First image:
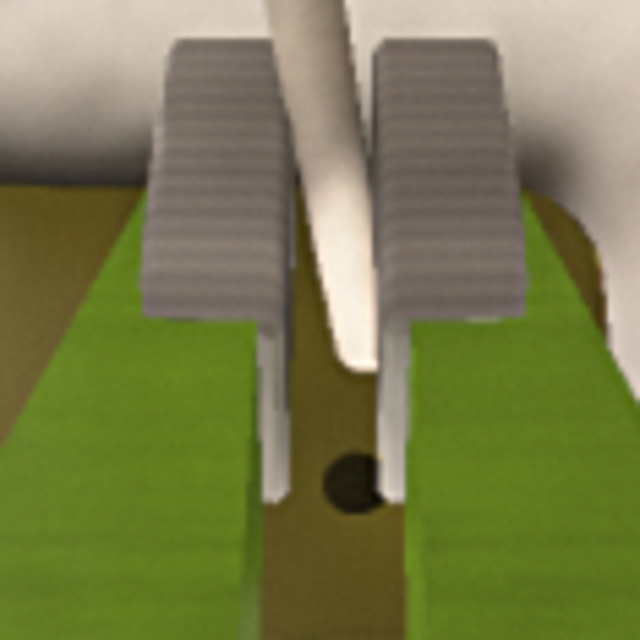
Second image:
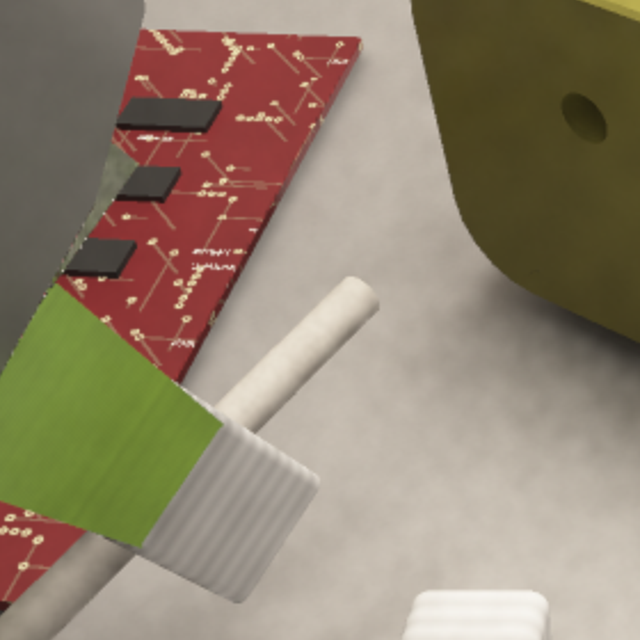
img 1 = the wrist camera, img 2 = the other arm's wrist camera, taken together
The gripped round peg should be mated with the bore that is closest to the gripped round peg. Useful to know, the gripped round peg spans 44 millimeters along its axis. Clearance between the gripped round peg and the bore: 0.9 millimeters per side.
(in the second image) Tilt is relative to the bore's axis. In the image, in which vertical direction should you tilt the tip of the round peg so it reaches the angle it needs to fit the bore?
Down
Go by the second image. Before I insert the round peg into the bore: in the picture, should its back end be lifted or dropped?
Lifted
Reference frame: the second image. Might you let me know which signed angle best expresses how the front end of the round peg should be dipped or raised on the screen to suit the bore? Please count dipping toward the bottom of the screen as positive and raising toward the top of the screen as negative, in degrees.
+5°
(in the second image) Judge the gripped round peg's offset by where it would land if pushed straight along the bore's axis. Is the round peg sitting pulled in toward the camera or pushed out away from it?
Pushed out away from the camera, 1 mm.
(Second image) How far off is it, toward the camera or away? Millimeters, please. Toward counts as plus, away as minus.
-1 mm
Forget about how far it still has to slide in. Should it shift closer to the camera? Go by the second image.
Yes
